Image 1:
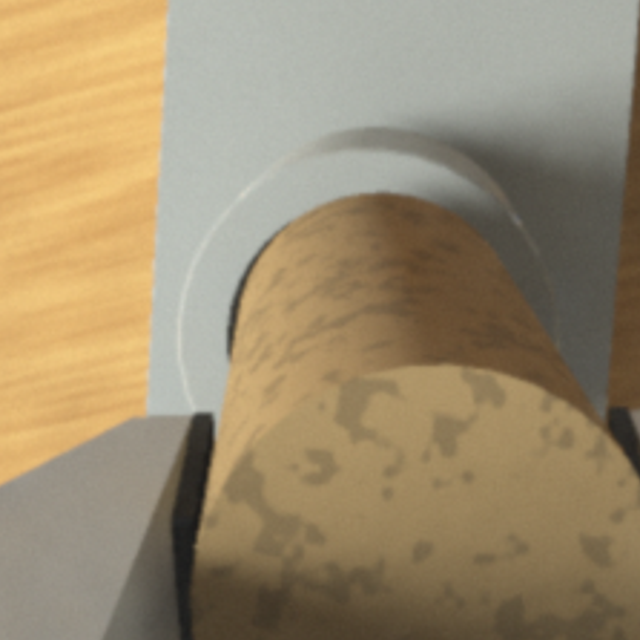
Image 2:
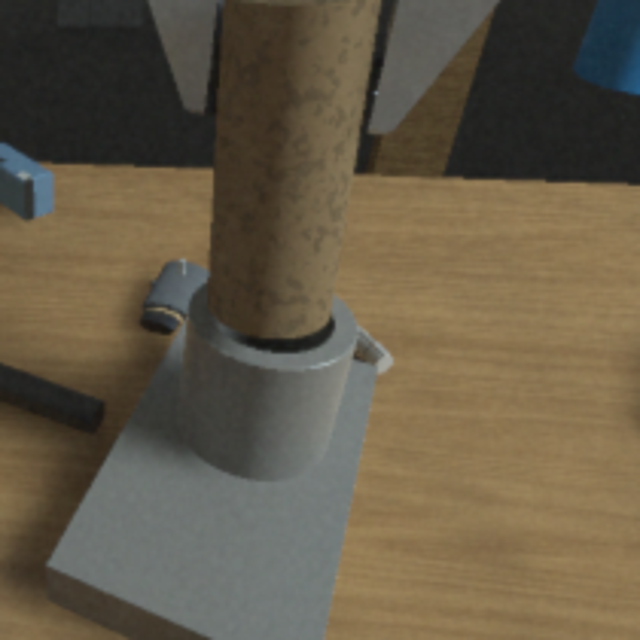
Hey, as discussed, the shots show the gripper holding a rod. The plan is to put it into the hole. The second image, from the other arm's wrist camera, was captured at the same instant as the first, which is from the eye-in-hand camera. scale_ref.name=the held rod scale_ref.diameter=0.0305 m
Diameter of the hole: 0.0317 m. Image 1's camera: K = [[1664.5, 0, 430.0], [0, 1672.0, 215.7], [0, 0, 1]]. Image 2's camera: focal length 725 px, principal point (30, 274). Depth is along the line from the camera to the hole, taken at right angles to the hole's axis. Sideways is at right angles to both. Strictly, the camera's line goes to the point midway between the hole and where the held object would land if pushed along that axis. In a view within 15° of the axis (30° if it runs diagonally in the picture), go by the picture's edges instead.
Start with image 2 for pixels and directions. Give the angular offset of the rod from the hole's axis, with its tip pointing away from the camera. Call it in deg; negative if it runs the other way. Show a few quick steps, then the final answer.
If it were straight, the rod would be seen about 55° from end-on
It's seen about 58° from end-on
Its rear end leans 58 - 55 = 3° away from the camera, so its tip points towards the camera
Final answer: -3
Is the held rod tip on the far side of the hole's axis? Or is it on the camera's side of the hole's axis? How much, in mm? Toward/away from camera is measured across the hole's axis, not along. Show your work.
Tip at (267, 304), hole at (271, 314)
Gap along the axis ≈ 4.2 mm
Pushed straight in, it lands at (264, 317)
Its miss has a component of 3.8 px towards the camera
Scale that way ≈ 2.24 px/mm
Offset = 3.8 / 2.24 = 1.7 mm
Final answer: Camera's side, 1.7 mm
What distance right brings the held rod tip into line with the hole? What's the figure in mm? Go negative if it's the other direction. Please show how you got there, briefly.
Tip at (267, 304), hole at (271, 314)
Gap along the axis ≈ 4.2 mm
Pushed straight in, it lands at (264, 317)
Its miss has a component of 5.4 px left
Scale that way ≈ 4.03 px/mm
Offset = 5.4 / 4.03 = 1.3 mm
Final answer: 1.3
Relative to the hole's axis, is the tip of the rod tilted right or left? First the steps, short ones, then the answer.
Tip at (267, 304)
50 mm back along its center line: (287, 116)
If it were straight, that would be at (300, 120)
The difference has a component of 13.9 px left
At about 4.76 px/mm, that's 13.9 / 4.76 = 2.9 mm
Its rear end leans asin(2.9 / 50) = 3° that way, so its tip points right
Final answer: Right
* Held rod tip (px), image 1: (379, 331)
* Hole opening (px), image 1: (368, 340)
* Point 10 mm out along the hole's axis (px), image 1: (366, 357)
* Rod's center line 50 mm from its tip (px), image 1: (406, 471)
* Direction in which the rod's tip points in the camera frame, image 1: [-0.07, -0.15, 0.99]
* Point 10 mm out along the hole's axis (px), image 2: (276, 283)
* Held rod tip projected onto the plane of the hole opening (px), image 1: (379, 324)
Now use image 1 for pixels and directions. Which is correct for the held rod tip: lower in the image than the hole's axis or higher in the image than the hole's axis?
Higher
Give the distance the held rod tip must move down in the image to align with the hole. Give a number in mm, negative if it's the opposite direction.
1.8
